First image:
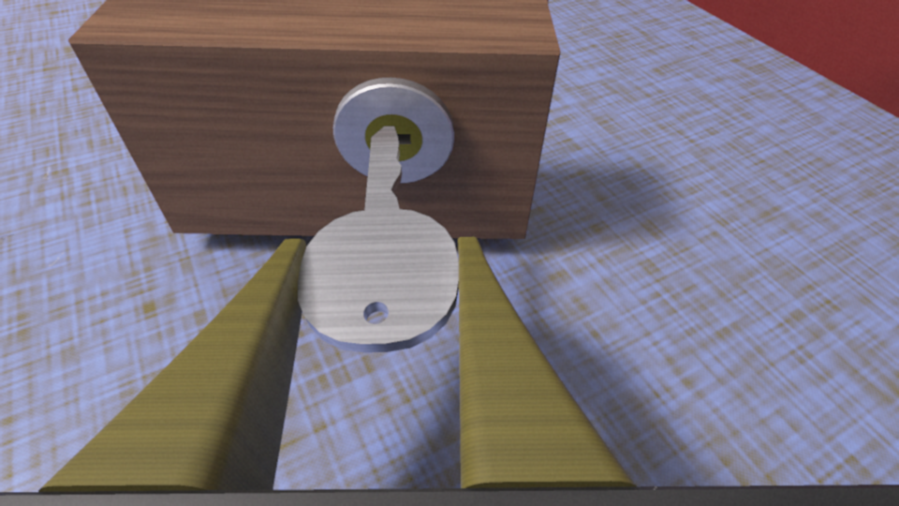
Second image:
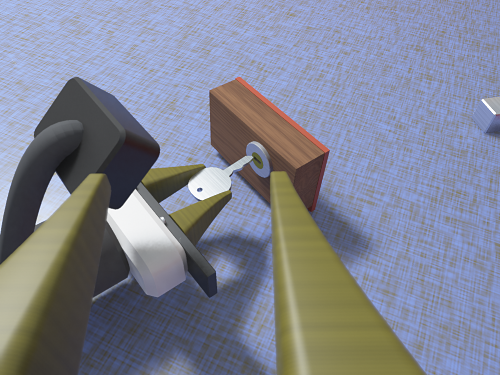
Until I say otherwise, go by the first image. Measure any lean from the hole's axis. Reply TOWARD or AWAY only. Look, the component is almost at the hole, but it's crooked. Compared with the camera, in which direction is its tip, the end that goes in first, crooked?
TOWARD
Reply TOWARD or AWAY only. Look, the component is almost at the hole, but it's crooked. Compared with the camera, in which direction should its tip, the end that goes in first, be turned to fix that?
AWAY
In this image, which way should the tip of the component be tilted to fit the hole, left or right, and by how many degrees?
Right, 2 degrees
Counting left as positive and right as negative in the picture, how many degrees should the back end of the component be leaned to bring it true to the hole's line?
2°
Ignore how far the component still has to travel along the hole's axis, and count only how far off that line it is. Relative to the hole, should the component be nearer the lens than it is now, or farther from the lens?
Farther
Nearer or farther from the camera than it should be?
nearer
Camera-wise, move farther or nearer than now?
Farther
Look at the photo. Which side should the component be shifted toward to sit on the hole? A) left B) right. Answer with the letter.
B
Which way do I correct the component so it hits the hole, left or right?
right
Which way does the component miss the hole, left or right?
left
